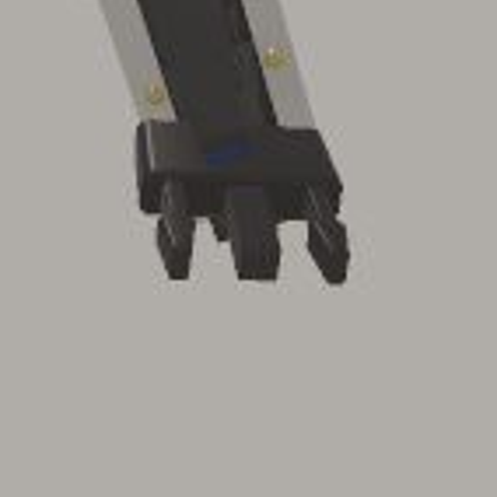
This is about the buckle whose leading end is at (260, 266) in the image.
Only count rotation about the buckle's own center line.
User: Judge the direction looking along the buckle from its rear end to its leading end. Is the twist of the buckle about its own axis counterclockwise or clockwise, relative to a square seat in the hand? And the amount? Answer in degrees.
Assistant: counterclockwise, 22.7 degrees
